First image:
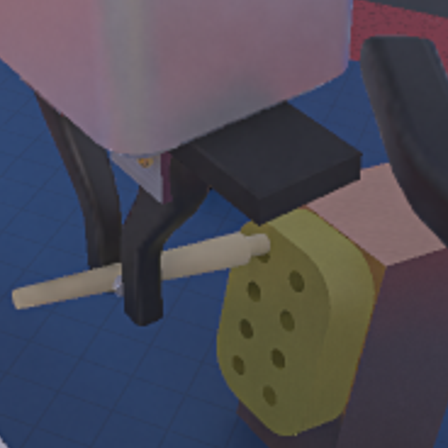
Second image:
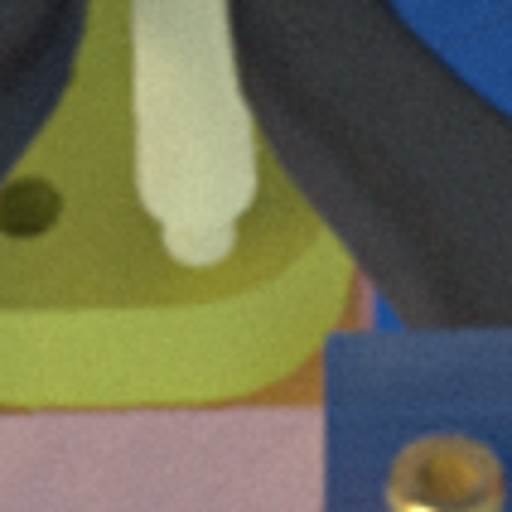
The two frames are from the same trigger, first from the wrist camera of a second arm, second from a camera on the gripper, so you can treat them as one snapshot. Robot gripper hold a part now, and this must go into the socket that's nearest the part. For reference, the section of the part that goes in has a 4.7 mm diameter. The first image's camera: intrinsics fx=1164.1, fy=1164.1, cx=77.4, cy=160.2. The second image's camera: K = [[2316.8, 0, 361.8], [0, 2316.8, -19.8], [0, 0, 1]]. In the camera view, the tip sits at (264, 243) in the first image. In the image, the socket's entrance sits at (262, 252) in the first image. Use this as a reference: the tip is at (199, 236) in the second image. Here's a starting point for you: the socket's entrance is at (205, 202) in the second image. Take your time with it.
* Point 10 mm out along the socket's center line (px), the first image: (227, 262)
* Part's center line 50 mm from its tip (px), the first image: (69, 287)
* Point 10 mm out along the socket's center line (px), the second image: (191, 116)
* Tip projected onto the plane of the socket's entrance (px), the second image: (200, 238)
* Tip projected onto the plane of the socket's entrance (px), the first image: (265, 243)
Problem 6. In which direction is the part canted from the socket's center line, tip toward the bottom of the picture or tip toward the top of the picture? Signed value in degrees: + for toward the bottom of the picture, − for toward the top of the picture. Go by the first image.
2
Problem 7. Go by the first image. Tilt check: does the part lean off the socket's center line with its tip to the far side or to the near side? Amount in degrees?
Near side, 3°
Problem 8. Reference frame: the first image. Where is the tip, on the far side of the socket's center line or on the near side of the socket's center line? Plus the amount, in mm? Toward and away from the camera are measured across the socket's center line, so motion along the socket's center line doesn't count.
Near side, 2.1 mm
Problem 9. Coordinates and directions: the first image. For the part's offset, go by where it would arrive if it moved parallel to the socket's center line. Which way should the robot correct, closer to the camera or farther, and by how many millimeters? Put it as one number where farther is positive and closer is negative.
+2.1 mm
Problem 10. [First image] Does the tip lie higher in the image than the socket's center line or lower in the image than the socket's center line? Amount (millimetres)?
Higher, 1.9 mm
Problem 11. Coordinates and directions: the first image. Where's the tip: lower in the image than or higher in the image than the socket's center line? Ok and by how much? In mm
Higher, 1.9 mm
